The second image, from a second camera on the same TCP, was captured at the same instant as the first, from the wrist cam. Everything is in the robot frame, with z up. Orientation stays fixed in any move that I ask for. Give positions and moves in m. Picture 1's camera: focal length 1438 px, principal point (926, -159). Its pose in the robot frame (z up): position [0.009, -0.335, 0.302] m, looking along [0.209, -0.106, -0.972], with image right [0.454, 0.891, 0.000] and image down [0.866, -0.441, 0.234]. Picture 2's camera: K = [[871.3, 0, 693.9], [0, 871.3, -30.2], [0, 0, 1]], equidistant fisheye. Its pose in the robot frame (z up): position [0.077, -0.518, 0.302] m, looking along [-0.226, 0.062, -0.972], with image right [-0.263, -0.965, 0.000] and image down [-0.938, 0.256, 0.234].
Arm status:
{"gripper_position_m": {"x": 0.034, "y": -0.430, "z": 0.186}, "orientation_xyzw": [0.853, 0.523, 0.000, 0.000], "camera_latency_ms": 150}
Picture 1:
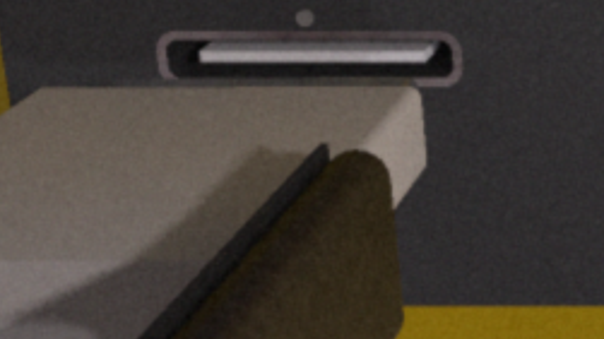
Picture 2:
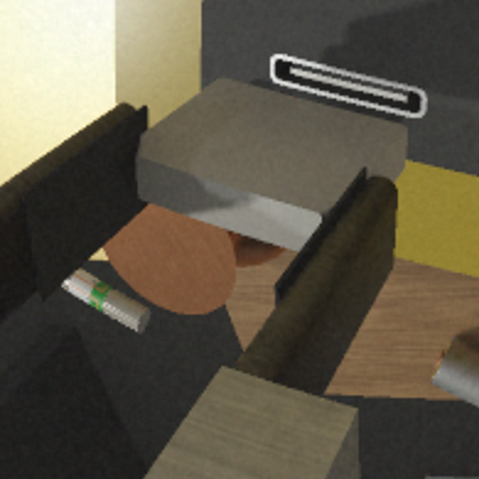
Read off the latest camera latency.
150 ms
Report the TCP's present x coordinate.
0.034
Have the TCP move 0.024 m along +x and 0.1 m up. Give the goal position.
{"x": 0.058, "y": -0.430, "z": 0.286}
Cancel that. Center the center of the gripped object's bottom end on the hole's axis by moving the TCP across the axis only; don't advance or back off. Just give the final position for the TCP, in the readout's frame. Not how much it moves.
{"x": 0.034, "y": -0.430, "z": 0.186}
